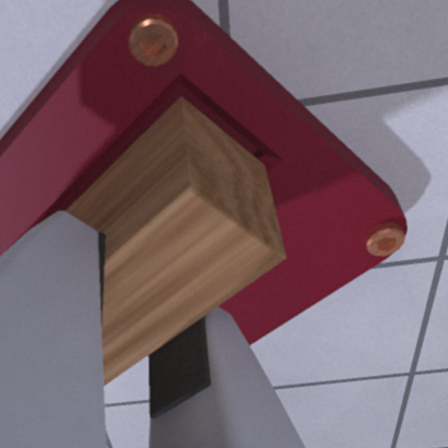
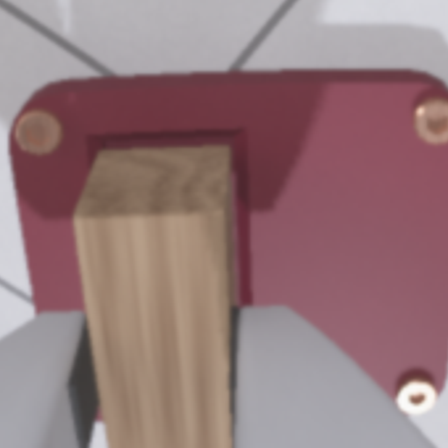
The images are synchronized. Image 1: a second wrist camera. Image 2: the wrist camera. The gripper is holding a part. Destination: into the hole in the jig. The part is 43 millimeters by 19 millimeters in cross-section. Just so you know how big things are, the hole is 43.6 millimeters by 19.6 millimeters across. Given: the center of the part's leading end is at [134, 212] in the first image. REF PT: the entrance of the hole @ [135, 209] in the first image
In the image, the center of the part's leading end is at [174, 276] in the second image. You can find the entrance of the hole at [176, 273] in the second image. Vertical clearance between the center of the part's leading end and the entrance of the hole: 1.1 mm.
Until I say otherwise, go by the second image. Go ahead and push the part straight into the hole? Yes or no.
Yes. It's lined up and straight, so slide it straight in.
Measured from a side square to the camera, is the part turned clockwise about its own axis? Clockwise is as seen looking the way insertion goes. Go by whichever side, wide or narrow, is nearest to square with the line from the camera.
no
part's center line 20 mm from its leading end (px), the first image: [135, 296]
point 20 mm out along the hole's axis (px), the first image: [136, 292]
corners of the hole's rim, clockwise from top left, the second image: [99, 146], [233, 141], [243, 385], [128, 387]
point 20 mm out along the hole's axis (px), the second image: [165, 344]
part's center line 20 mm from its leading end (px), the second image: [163, 348]
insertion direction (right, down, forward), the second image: [0.00, -0.58, 0.82]
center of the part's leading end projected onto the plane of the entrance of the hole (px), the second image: [174, 272]
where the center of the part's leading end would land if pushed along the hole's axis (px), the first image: [134, 208]
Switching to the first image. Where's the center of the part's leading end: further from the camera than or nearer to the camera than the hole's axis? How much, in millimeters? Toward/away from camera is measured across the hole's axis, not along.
nearer, 0.2 mm
